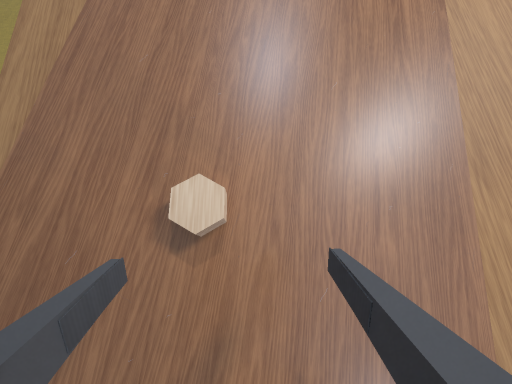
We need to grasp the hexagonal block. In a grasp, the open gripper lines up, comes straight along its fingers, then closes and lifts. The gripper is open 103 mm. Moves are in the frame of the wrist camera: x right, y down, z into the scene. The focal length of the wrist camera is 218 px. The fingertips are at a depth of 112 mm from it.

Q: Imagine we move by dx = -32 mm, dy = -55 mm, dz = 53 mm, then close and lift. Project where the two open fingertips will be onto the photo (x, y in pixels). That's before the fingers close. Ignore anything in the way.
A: (125, 170) and (263, 166)

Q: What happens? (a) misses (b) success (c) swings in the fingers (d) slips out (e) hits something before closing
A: a

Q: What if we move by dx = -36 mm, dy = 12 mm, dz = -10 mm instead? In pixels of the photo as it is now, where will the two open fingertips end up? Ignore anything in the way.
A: (33, 303) and (259, 290)

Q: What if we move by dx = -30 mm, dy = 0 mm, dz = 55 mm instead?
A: (129, 243) and (265, 237)

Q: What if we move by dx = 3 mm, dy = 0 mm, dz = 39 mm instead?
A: (165, 248) and (314, 242)

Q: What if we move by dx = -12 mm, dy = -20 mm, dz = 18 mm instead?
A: (122, 223) and (297, 216)
